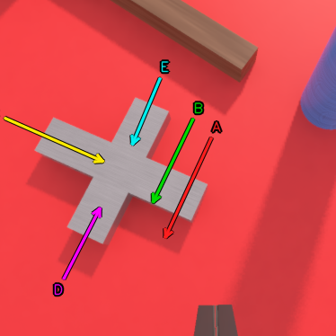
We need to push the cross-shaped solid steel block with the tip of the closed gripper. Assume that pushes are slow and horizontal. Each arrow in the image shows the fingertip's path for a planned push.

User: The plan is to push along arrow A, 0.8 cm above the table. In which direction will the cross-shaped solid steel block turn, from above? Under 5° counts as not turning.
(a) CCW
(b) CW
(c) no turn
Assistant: b
